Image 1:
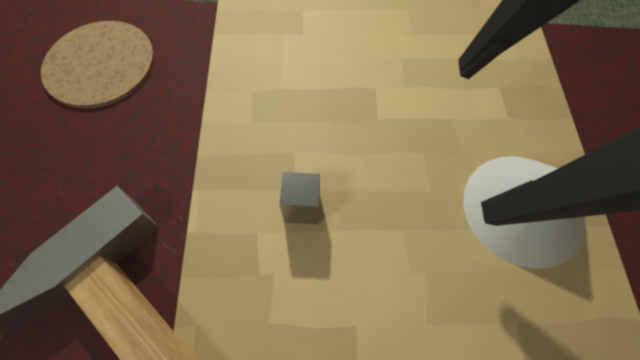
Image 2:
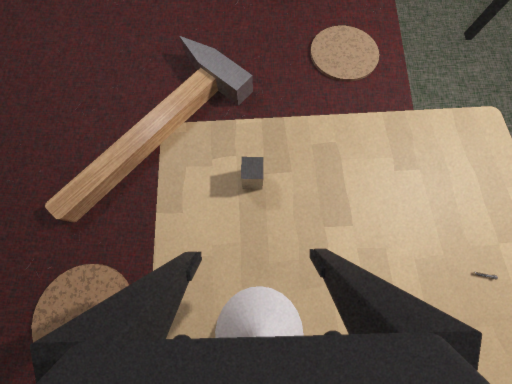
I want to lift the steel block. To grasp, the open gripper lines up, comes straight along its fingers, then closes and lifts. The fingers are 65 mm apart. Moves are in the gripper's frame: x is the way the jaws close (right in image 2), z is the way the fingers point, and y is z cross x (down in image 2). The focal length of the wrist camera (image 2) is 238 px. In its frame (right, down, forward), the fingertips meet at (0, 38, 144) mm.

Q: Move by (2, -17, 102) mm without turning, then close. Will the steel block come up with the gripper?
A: No

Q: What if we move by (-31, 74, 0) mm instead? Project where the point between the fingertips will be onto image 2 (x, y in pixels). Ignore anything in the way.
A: (209, 363)

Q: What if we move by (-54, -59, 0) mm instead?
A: (159, 157)

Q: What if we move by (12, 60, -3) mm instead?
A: (277, 346)
